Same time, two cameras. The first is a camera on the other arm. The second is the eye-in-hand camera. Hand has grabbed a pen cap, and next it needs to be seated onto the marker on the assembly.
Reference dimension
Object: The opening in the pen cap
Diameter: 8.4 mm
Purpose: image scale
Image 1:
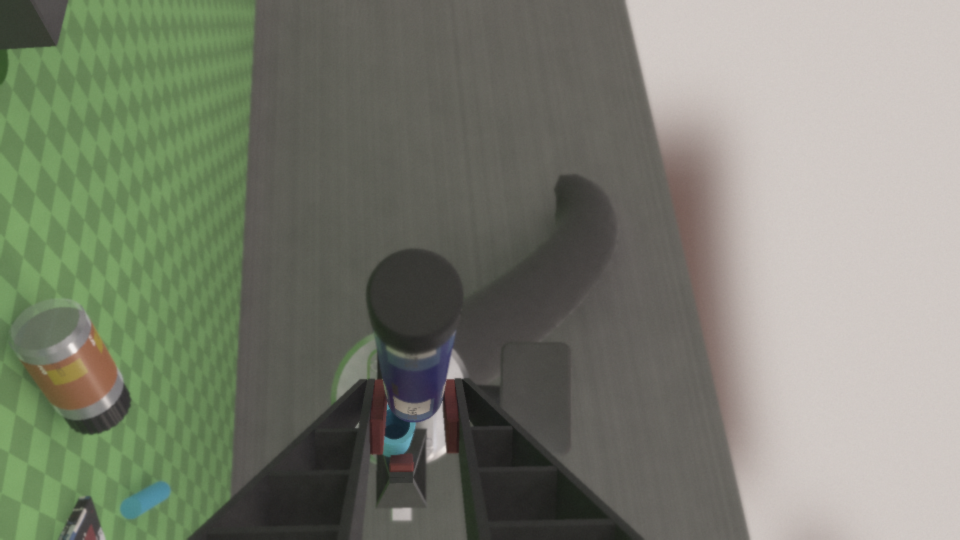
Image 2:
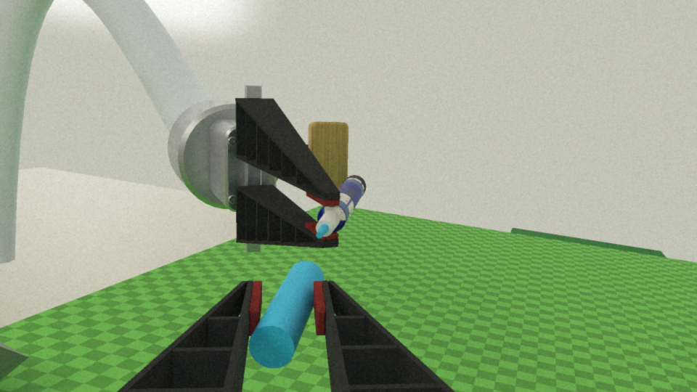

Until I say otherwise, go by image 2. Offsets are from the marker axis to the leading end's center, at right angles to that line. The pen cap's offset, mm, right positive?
2 mm
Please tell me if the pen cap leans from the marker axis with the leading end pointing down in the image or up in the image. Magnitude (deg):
2.0° up
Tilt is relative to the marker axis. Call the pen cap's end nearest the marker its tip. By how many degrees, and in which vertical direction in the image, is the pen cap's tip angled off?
2.0° up
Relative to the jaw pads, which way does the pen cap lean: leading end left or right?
right
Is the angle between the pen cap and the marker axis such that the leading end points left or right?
left
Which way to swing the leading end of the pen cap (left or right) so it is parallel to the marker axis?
right
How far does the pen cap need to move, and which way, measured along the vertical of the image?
5 mm toward the top
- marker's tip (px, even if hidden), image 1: (414, 413)
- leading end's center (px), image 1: (394, 423)
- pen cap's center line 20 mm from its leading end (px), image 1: (393, 431)
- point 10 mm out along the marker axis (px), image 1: (414, 419)
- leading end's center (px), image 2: (306, 277)
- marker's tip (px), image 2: (319, 235)
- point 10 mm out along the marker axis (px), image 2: (313, 243)
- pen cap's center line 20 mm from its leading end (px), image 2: (293, 302)
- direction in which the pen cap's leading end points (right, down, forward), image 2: [0.11, -0.23, 0.97]
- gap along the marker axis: 31 mm
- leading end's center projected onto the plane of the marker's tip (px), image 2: (323, 250)
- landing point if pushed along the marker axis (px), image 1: (391, 405)
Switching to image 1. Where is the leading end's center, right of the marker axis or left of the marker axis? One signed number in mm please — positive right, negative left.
-5
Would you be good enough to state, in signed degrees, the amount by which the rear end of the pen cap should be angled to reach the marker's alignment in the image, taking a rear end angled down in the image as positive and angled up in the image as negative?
+1.6°
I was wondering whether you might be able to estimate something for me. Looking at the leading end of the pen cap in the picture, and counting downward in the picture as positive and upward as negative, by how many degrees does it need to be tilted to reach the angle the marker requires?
-1.6°
